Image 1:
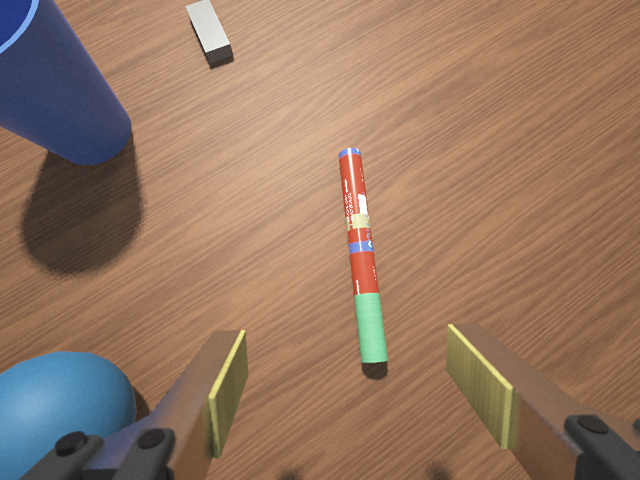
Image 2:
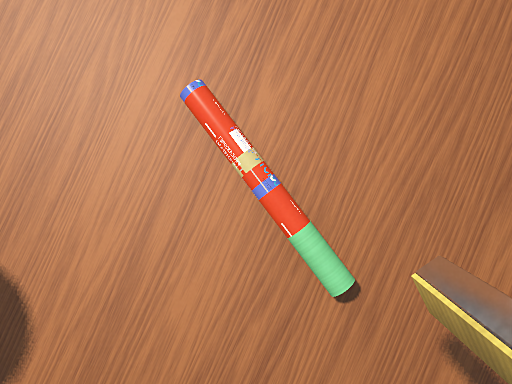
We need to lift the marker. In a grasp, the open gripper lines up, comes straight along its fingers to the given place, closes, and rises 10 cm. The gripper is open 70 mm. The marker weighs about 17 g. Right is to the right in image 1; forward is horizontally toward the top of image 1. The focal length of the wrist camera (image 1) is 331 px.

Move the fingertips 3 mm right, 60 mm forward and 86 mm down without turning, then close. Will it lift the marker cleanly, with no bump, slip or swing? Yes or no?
Yes

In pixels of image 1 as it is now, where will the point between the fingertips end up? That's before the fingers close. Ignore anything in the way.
[338, 245]

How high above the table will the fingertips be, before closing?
12 mm
